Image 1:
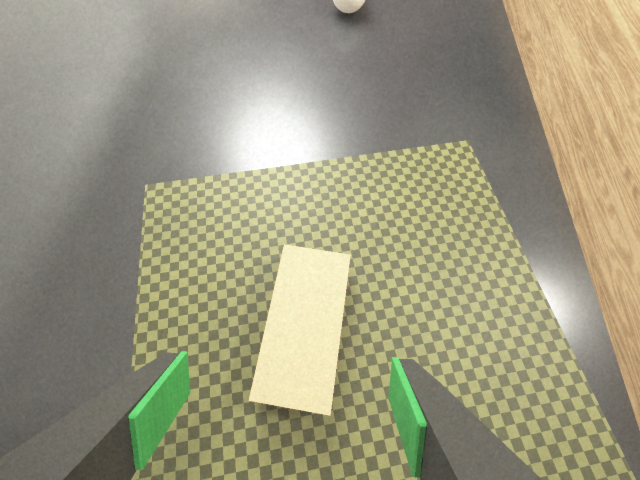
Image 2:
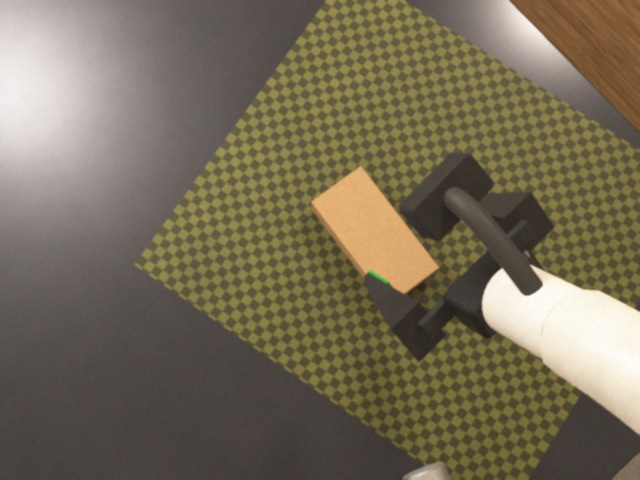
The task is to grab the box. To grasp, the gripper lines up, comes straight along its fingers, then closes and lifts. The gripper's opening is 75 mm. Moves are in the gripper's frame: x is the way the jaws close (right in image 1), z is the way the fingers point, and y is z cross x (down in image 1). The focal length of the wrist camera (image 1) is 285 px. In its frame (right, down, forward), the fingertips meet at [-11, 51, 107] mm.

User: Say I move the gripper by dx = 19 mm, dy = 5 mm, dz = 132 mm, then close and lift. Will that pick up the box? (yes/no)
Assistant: no

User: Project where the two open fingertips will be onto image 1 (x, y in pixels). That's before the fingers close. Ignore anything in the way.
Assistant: [284, 274] and [374, 276]
